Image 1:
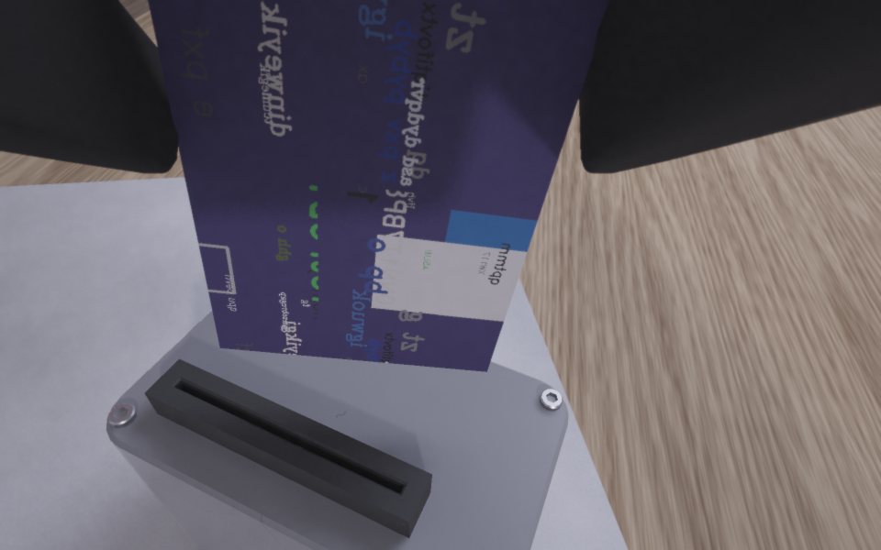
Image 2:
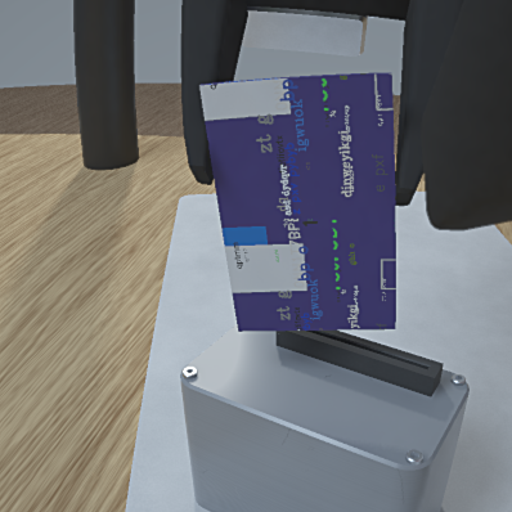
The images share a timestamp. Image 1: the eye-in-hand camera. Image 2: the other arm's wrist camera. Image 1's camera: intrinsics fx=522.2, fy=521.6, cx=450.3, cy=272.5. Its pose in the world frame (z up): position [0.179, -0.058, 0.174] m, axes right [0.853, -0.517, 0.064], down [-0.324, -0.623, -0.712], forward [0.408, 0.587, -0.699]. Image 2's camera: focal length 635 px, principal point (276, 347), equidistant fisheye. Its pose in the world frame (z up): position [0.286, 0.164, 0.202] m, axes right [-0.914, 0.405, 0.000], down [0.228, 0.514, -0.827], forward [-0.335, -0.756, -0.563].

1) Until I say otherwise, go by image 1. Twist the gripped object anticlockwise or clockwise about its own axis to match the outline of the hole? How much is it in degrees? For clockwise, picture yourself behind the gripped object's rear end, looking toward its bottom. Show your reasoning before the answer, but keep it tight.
Across its bottom, its midline runs from (228, 347) to (480, 370)
Matched to the hole, that would run from (253, 311) to (472, 412)
So it's rolled about 24° anticlockwise
Answer: Clockwise, 24°

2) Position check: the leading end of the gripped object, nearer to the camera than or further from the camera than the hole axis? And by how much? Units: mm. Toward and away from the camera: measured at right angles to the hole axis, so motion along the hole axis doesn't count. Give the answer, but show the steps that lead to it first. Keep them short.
Image 1: bottom at (357, 359), hole at (282, 432)
Image 2: bottom at (316, 330), hole at (357, 344)
Let g be the gap along the axis, d the offset away from image 1's camera, and s the offset to the right in image 1
s ≈ 17.3 mm
In image 1 it looks 8.1 mm out along the axis: 0.52 g + 0.85 d - 0.12 s = 8.1
In image 2 it looks 3.8 mm out along the axis: 0.83 g - 0.52 d - 0.2 s = 3.8
Solving: g = 11.7 mm, d = 4.8 mm
Answer: Further, 4.8 mm

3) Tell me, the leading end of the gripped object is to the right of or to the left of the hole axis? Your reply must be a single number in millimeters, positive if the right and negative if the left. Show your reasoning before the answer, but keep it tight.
Bottom at (357, 359), hole at (282, 432)
Gap along the axis ≈ 11.7 mm
Pushed straight in, it lands at (360, 390)
Its miss has a component of 85.0 px to the right
Scale that way ≈ 4.9 px/mm
Offset = 85.0 / 4.9 = 17.3 mm
Answer: +17.3

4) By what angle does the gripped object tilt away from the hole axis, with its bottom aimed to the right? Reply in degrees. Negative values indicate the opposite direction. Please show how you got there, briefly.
Bottom at (357, 359)
50 mm back along its center line: (372, 138)
If it were straight, that would be at (335, 143)
The difference has a component of 37.5 px to the right
At about 7.15 px/mm, that's 37.5 / 7.15 = 5.2 mm
Its rear end leans asin(5.2 / 50) = 6° that way, so its bottom points to the left
Answer: -6

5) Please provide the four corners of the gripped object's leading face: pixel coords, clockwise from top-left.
(228, 345), (480, 368), (480, 372), (227, 349)

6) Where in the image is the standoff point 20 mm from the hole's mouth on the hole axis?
(264, 376)

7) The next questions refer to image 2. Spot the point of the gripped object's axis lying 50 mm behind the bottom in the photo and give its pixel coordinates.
(304, 193)

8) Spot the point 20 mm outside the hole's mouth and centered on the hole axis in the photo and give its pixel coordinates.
(361, 296)

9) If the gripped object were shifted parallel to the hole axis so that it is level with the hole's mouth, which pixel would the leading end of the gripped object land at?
(315, 358)

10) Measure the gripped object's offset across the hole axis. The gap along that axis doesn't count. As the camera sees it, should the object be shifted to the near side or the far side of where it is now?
the far side

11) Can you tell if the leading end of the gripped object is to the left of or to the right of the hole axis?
Left
